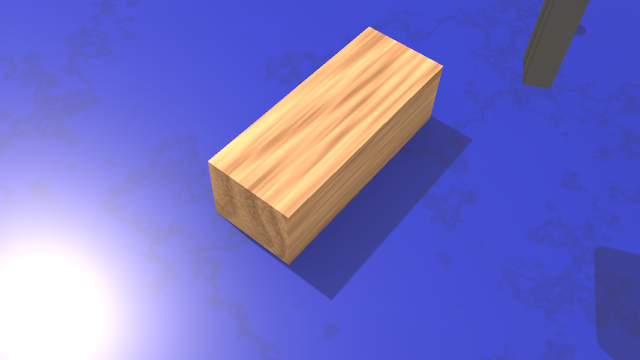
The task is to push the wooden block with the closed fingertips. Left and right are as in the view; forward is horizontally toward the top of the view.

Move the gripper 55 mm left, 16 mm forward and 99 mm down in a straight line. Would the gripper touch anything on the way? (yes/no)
yes
